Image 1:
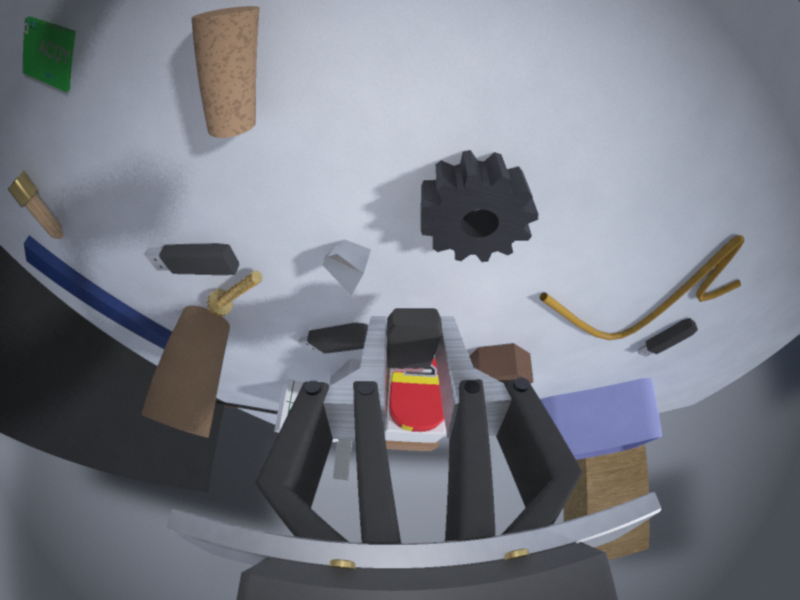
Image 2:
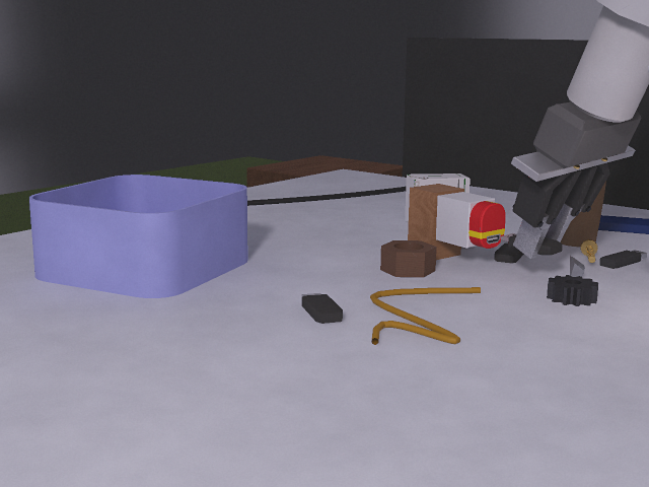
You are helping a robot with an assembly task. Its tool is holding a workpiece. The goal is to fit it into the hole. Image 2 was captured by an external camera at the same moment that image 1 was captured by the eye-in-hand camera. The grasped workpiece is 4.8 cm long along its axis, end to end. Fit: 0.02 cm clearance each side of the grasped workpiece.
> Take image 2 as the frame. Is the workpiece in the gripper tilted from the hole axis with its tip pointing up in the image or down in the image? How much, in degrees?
0°

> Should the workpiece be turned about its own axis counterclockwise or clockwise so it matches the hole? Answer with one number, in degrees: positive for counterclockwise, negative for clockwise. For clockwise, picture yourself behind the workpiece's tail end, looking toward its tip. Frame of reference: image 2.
-4

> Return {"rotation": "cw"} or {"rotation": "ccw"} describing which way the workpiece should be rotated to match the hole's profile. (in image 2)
{"rotation": "cw"}

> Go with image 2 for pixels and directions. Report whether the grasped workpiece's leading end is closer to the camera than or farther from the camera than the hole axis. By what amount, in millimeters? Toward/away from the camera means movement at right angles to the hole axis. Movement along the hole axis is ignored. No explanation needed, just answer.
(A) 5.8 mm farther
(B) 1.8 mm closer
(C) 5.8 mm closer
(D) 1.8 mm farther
A
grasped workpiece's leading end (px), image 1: (407, 367)
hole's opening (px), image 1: (420, 369)
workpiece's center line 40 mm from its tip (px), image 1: (414, 327)
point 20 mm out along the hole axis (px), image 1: (425, 353)
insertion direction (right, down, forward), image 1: [-0.03, 0.53, 0.85]
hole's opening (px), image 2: (493, 239)
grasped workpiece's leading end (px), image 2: (506, 237)
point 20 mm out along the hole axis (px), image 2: (512, 244)
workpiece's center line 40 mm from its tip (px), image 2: (547, 247)
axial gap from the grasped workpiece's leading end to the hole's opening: 7.8 mm
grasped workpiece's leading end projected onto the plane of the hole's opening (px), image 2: (499, 235)
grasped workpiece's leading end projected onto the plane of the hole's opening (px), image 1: (406, 372)
